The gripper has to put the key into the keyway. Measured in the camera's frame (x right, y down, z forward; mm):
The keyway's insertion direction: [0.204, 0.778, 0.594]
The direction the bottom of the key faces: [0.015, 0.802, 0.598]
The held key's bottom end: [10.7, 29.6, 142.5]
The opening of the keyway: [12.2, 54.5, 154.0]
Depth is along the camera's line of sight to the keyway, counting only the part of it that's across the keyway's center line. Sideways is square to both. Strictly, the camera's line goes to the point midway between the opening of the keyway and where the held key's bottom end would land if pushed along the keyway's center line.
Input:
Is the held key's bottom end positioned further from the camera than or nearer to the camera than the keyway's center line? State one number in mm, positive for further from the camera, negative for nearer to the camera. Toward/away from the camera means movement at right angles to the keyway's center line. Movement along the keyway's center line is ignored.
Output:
5.3
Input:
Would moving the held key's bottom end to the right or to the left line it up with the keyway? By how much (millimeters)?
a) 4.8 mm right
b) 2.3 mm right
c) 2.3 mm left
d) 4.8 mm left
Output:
d
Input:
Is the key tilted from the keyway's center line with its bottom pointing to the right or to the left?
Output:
left
